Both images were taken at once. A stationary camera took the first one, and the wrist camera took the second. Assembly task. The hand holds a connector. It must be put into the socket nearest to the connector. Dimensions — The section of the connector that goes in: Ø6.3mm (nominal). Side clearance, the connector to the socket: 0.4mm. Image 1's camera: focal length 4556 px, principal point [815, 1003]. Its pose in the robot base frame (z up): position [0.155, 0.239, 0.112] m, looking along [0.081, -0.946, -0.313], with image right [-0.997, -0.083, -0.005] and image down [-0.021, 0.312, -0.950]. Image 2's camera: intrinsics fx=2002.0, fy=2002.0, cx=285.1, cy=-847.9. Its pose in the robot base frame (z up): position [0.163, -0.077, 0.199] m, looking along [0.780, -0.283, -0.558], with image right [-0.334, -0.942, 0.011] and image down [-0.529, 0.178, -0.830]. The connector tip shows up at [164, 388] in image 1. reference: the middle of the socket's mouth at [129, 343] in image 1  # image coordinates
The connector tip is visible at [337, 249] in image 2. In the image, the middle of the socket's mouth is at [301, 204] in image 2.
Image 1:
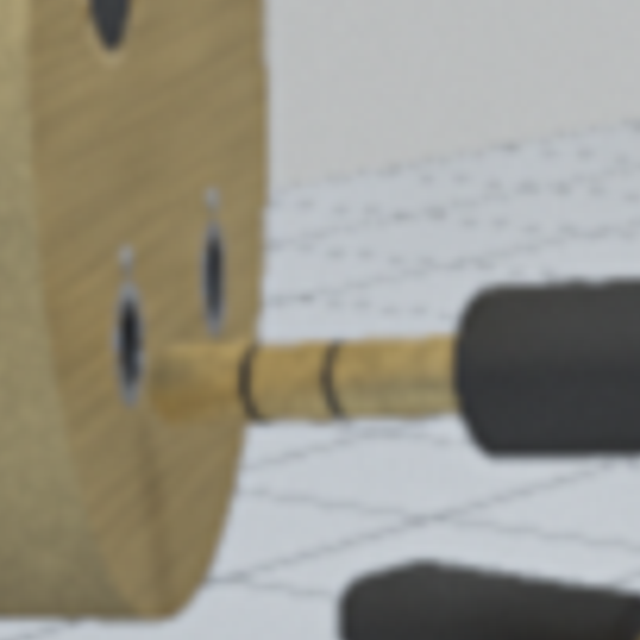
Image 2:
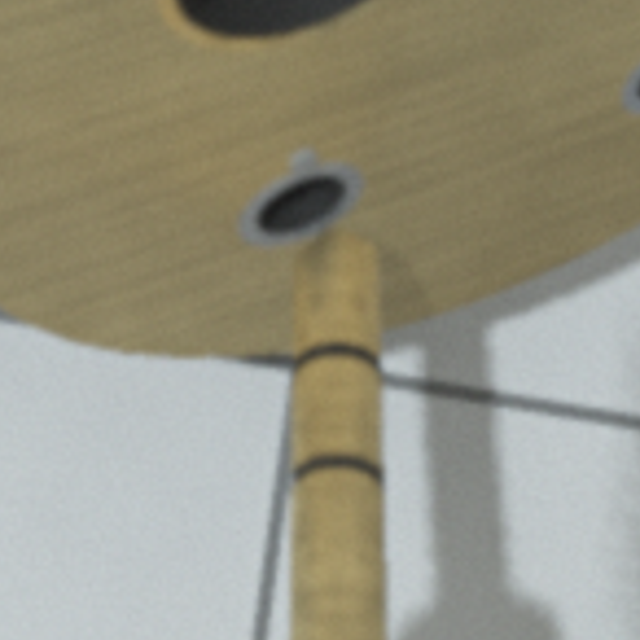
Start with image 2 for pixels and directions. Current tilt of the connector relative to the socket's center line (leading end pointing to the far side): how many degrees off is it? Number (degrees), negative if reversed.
+11

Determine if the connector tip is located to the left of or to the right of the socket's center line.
right

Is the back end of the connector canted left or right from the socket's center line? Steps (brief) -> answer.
Leading end at [337, 249]
20 mm back along its center line: [338, 536]
If it were straight, that would be at [443, 534]
The difference has a component of 99.5 px left
At about 15.41 px/mm, that's 99.5 / 15.41 = 6.5 mm
Its back end leans asin(6.5 / 20) = 19° that way, so its leading end points right
So: left

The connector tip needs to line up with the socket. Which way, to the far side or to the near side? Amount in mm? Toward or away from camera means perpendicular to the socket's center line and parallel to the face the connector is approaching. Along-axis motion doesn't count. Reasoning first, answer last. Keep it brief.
Image 2: leading end at [337, 249], socket at [301, 204]
Image 1: leading end at [164, 388], socket at [129, 343]
Let g be the gap along the axis, d the offset away from image 2's camera, and s the offset to the right in image 2
s ≈ 1.3 mm
In image 2 it looks 3.7 mm out along the axis: 0.9 g + 0.44 d = 3.7
In image 1 it looks 3.4 mm across the axis (down is positive): 0.93 d - 0.37 s = 3.4
Solving: g = 2.1 mm, d = 4.2 mm
So: near side, 4.2 mm
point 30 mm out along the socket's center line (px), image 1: [513, 347]
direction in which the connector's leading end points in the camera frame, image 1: [-0.90, -0.02, 0.44]
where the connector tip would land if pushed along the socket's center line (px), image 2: [327, 222]
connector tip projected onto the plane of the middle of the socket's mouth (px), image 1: [138, 387]

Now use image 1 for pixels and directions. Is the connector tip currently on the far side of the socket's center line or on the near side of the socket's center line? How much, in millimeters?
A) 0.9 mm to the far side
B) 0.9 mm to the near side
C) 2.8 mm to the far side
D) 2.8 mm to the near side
C

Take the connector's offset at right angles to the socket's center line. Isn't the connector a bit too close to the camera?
No
